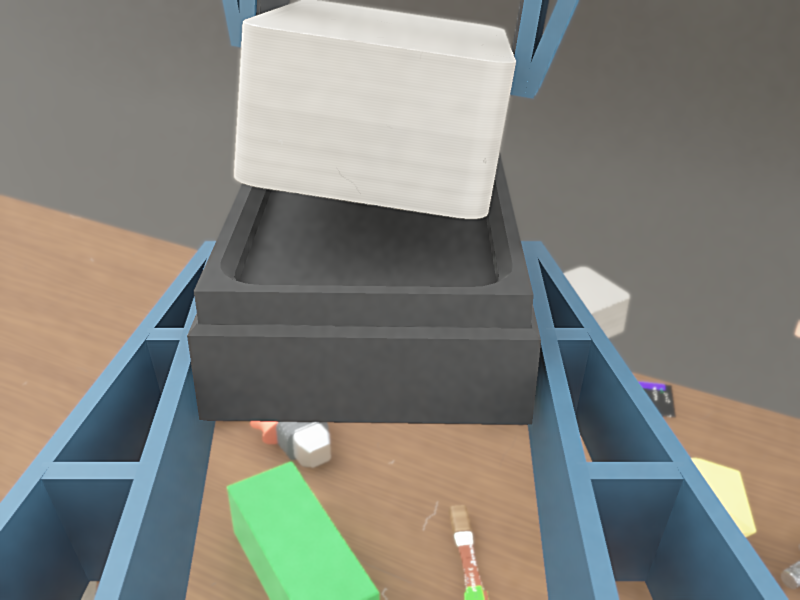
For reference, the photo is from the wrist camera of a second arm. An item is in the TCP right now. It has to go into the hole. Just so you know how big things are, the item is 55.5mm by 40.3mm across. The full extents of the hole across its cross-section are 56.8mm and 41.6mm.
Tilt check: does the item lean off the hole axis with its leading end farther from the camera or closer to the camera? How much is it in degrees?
closer, 7 degrees

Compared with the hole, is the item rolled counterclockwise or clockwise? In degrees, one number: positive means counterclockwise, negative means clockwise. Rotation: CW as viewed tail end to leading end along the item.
-4

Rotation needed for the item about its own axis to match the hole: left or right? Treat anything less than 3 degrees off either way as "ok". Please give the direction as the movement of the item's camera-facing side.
right

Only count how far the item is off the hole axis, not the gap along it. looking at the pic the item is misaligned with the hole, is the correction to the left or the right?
to the left

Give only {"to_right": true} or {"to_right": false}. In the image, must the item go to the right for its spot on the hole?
{"to_right": false}

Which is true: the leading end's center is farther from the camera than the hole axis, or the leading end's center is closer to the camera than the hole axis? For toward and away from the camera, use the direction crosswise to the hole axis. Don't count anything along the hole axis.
farther

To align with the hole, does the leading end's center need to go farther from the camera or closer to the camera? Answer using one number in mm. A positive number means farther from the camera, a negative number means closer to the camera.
-5.6

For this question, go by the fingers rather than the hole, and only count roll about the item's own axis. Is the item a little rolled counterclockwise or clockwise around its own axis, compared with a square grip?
counterclockwise

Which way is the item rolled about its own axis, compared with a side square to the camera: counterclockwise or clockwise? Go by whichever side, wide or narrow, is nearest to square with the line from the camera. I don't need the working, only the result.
clockwise

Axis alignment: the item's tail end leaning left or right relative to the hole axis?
right
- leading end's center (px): (376, 159)
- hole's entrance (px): (372, 202)
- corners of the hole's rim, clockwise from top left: (278, 145), (478, 147), (502, 281), (227, 277)
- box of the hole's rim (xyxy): [227, 145, 502, 281]
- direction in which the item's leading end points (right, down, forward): [-0.13, 0.91, 0.40]
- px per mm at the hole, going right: 5.6
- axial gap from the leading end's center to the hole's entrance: 5.9 mm
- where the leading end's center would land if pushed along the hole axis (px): (376, 189)
